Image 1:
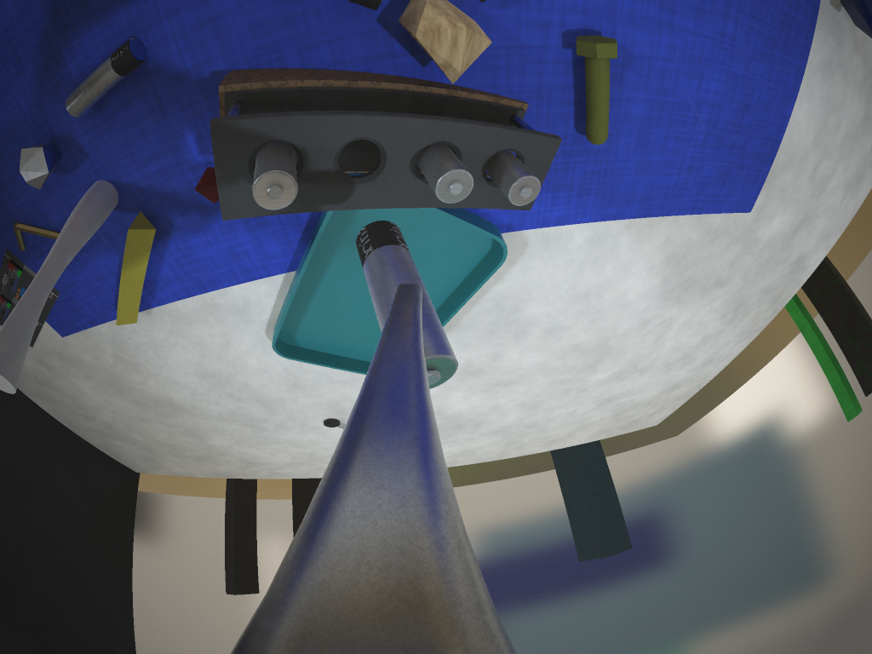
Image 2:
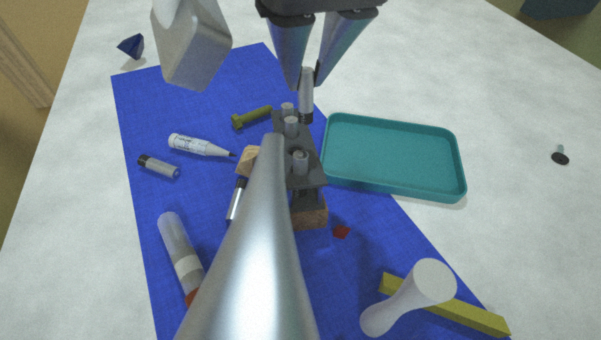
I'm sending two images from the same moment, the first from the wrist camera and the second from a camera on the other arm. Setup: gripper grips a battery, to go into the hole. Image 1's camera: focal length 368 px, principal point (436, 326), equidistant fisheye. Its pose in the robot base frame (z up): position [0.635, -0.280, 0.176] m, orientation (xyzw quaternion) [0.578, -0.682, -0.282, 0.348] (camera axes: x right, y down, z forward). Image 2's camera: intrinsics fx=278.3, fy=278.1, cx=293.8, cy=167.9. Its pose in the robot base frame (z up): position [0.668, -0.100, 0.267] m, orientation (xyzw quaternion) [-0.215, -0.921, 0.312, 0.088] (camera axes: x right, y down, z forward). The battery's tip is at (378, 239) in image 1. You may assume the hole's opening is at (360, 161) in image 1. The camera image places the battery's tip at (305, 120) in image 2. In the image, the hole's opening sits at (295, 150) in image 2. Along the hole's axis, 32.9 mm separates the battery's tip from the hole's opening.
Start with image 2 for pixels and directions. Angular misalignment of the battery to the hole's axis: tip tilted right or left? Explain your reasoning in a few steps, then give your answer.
Tip at (305, 120)
50 mm back along its center line: (305, 69)
If it were straight, that would be at (307, 69)
The difference has a component of 2.3 px left
At about 1.21 px/mm, that's 2.3 / 1.21 = 1.9 mm
Its rear end leans asin(1.9 / 50) = 2° that way, so its tip points right
Answer: right
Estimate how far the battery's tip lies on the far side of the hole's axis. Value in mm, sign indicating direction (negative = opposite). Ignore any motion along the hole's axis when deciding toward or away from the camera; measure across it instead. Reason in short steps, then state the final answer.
Image 2: tip at (305, 120), hole at (295, 150)
Image 1: tip at (378, 239), hole at (360, 161)
Let g be the gap along the axis, d the offset away from image 2's camera, and s the offset to the right in image 2
s ≈ 9.7 mm
In image 2 it looks 27.4 mm out along the axis: 0.79 g + 0.62 d - 0.01 s = 27.4
In image 1 it looks -3.2 mm across the axis (right is positive): 0.83 d - 0.56 s = -3.2
Solving: g = 32.7 mm, d = 2.7 mm
Answer: 2.7
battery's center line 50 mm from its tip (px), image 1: (428, 375)
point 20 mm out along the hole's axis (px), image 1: (371, 189)
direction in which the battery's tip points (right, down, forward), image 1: [-0.32, -0.75, 0.58]
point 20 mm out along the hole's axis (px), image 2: (295, 133)
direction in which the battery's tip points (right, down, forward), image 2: [0.04, 0.73, 0.68]
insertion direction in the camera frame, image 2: [0.00, 0.74, 0.67]
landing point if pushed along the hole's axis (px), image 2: (304, 148)
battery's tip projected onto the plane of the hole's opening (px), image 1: (360, 185)
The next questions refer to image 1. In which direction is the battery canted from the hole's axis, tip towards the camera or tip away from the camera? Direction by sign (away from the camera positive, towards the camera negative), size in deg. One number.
2
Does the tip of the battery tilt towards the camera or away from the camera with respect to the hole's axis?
away
